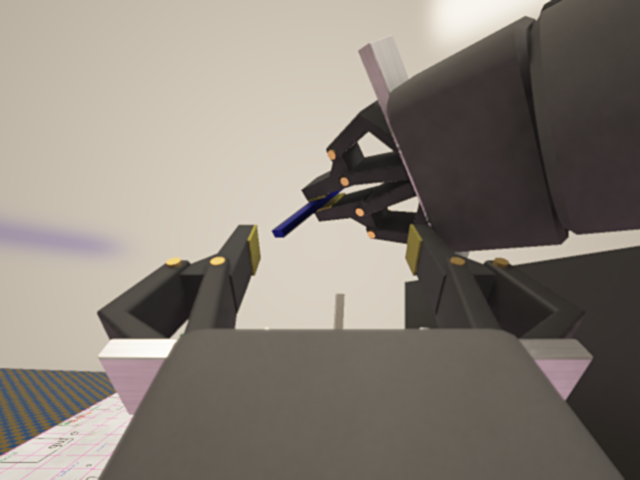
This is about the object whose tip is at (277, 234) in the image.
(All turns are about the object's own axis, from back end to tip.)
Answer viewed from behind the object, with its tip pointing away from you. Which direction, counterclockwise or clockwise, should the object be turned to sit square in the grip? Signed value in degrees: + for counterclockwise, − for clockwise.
-6.3

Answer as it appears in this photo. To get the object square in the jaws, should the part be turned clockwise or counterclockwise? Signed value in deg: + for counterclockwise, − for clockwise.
6.3
